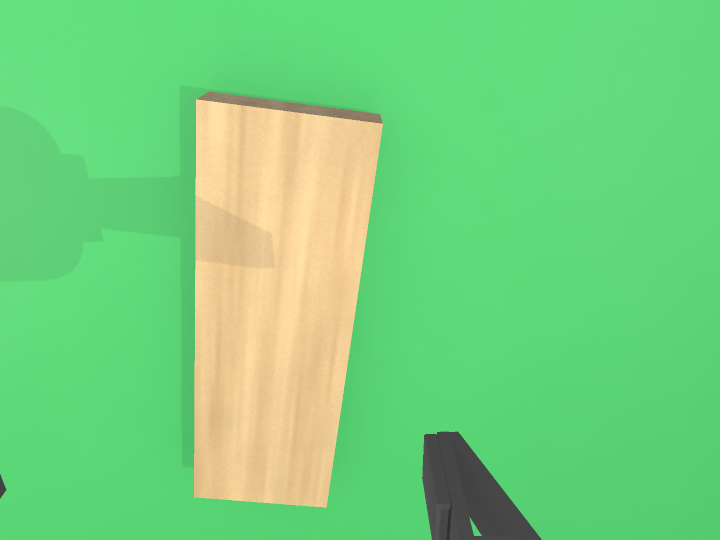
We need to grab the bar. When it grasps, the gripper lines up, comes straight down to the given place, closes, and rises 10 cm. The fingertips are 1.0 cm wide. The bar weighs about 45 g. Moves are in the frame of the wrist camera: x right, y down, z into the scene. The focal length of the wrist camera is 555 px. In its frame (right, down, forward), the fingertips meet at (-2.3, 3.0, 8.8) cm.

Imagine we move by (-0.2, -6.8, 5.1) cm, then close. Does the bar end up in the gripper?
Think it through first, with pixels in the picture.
Open fingertips: (125, 123) and (392, 118)
Their height above the table: 0.6 cm
Way in: clear.
The fingers overlap it by 0.7 cm from their tips.
Width at the pads: 4.4 cm
Once gripped, the pads press on it head-on.
Weight: about 45 g
Center of mass: (275, 328), 6.1 cm horizontally from the middle of where it's gripped
The pads can hold that.
Answer: Yes

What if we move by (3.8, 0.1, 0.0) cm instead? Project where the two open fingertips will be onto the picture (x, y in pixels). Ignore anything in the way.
(242, 469) and (663, 458)
